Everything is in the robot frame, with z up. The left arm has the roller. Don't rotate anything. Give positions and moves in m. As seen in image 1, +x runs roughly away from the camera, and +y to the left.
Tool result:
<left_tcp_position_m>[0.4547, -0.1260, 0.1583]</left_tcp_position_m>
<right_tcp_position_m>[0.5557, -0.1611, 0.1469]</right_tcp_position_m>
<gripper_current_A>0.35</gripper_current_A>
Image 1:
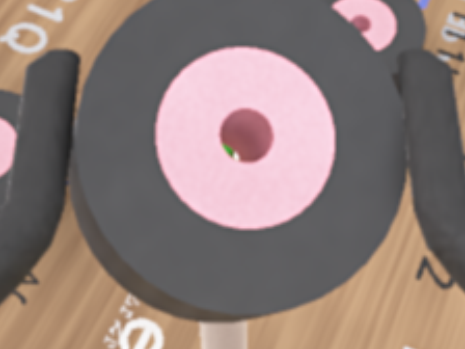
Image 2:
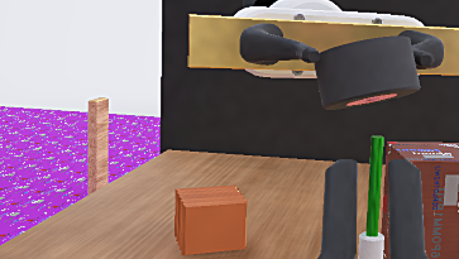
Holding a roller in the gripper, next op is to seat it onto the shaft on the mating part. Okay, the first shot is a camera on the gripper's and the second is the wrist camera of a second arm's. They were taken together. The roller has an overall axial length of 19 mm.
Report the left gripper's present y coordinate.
-0.1260 m

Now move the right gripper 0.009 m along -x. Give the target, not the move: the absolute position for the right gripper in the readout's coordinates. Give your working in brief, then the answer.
Now at [0.5557, -0.1611, 0.1469]
Move by [-0.0090, 0.0000, 0.0000]
x: 0.5557 - 0.0090 = 0.5467
y: -0.1611 + 0.0000 = -0.1611
z: 0.1469 + 0.0000 = 0.1469
Final answer: [0.5467, -0.1611, 0.1469]
